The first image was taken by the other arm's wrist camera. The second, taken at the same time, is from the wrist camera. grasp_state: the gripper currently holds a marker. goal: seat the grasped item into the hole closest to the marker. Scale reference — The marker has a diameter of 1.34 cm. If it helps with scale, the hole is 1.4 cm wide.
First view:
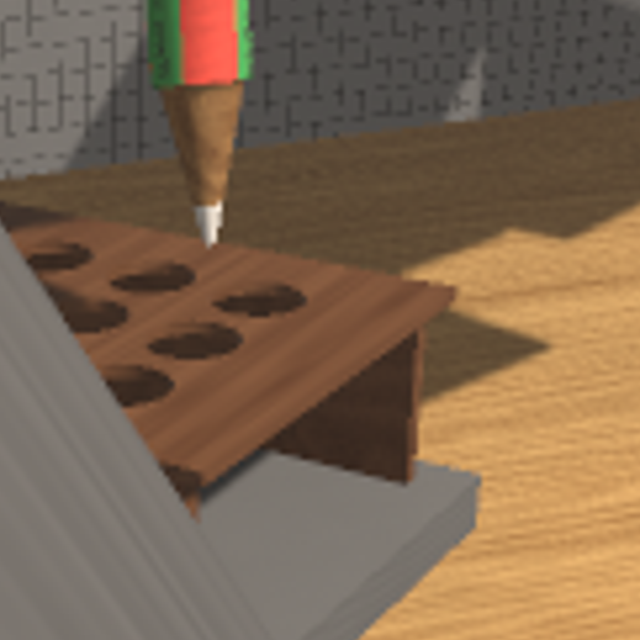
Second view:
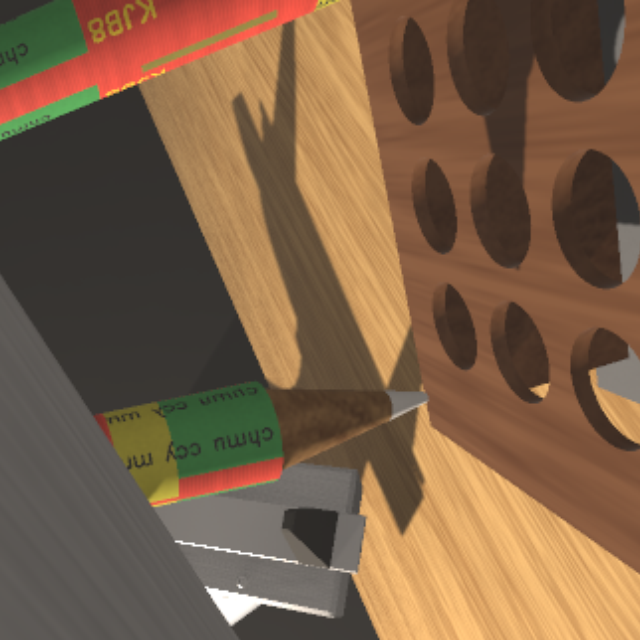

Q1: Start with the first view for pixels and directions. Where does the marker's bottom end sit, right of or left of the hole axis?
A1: Right
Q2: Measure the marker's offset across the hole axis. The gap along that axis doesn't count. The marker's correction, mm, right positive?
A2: -2 mm
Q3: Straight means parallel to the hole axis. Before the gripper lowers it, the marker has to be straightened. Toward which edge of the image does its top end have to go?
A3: Right
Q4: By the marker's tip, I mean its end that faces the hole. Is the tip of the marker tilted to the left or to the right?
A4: The tip is tilted to the right.
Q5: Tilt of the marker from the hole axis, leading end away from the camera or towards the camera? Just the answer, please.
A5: Towards
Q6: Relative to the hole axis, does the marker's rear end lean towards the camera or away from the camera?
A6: Away
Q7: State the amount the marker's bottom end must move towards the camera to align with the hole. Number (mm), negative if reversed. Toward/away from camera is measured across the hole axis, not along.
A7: 2
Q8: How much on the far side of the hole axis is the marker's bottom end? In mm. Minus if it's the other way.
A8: 2
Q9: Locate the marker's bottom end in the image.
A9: [209, 244]
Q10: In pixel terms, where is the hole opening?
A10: [192, 339]
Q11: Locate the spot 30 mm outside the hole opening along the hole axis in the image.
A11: [195, 124]
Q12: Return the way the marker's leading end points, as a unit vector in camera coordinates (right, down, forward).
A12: [0.09, 0.95, 0.31]
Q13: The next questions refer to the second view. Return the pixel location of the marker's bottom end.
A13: [425, 397]
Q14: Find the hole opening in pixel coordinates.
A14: [518, 352]
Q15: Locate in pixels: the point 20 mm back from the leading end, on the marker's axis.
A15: [274, 429]
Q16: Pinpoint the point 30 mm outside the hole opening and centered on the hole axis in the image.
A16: [288, 425]
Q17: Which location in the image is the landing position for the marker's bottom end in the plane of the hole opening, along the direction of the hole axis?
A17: [531, 363]
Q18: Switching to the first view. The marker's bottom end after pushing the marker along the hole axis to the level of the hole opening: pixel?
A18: [208, 334]
